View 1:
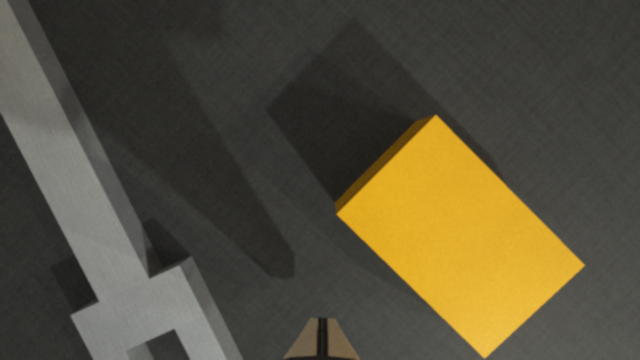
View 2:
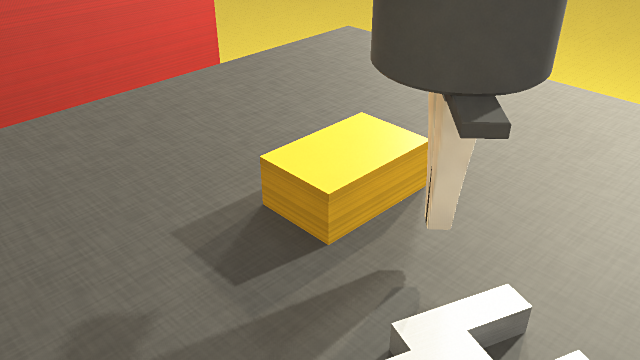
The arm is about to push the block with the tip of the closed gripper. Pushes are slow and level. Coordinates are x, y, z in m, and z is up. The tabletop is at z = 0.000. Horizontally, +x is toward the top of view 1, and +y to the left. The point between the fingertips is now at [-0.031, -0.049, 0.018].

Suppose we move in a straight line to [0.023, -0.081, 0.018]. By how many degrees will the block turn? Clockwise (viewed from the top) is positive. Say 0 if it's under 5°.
29
